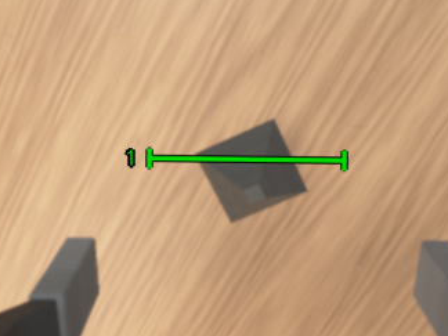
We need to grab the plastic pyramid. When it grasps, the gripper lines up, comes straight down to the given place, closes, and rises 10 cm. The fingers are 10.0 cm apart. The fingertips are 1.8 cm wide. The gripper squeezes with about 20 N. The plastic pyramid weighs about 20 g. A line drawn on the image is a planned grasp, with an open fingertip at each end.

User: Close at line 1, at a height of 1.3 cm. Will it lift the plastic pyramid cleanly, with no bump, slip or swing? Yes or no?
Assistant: No
